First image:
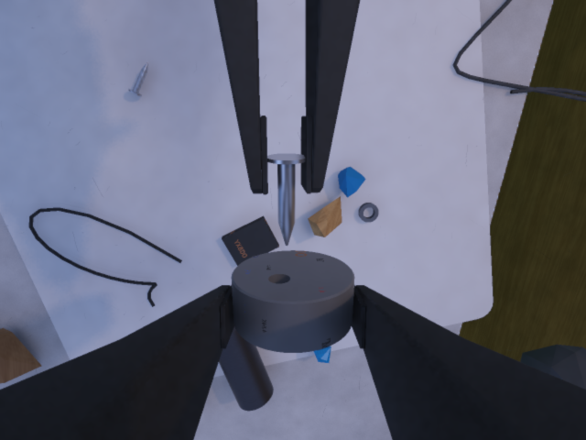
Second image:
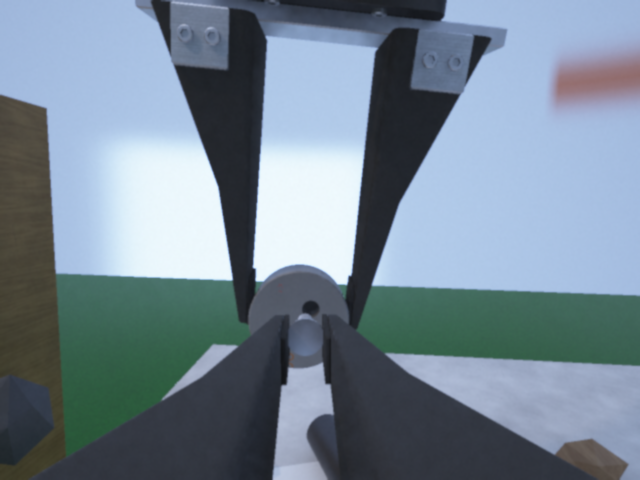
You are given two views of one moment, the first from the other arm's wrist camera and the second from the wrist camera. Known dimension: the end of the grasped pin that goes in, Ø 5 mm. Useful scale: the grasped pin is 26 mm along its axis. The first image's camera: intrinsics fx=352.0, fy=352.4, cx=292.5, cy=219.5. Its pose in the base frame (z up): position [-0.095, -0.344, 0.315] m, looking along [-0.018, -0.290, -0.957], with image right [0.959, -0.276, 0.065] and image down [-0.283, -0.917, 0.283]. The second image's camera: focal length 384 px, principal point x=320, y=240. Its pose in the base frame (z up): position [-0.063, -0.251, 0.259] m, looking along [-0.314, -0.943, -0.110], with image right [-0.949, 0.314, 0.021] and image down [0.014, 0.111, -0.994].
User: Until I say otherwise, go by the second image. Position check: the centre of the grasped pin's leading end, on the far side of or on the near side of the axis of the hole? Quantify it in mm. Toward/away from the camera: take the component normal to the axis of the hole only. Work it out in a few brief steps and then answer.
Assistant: The second image: tip at x=305, y=315, hole at x=310, y=309
The first image: tip at x=286, y=245, hole at x=279, y=278
Let g be the gap along the axis, d the offset away from the second image's camera, and s the offset to the right in the second image
s ≈ -2.2 mm
In the second image it looks 2.2 mm out along the axis: 0.29 g + 0.96 d + 0.02 s = 2.2
In the first image it looks 9.8 mm out along the axis: 0.9 g + 0.43 d - 0.03 s = 9.8
Solving: g = 11.3 mm, d = -1.1 mm
Answer: Near side, 1.1 mm

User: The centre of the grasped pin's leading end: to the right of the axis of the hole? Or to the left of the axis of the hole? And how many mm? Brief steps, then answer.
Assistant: Tip at x=305, y=315, hole at x=310, y=309
Gap along the axis ≈ 11.3 mm
Pushed straight in, it lands at x=305, y=306
Its miss has a component of 5.7 px left
Scale that way ≈ 2.56 px/mm
Offset = 5.7 / 2.56 = 2.2 mm
Answer: Left, 2.2 mm

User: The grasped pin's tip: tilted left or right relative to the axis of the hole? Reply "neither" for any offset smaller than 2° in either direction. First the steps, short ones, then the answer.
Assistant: Tip at x=305, y=315
20 mm back along its center line: x=305, y=331
If it were straight, that would be at x=305, y=335
The difference has a component of 0.4 px right
At about 3.24 px/mm, that's 0.4 / 3.24 = 0.1 mm
Its rear end leans asin(0.1 / 20) = 0° that way
Answer: neither

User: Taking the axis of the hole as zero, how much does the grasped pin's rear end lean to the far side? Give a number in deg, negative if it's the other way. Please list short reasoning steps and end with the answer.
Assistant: Tip at x=305, y=315
20 mm back along its center line: x=305, y=331
If it were straight, that would be at x=305, y=335
The difference has a component of 4.6 px to the near side
At about 3.12 px/mm, that's 4.6 / 3.12 = 1.5 mm
Its rear end leans asin(1.5 / 20) = 4° that way, so its tip points to the far side
Answer: -4
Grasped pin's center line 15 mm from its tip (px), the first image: x=286, y=197
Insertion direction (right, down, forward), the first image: [0.00, 0.96, 0.28]
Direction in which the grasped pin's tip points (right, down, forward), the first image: [0.00, 0.94, 0.35]
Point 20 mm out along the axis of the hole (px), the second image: x=311, y=326
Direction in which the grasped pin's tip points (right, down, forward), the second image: [-0.04, -0.04, 1.00]
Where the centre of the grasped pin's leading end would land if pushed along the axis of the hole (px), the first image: x=286, y=279
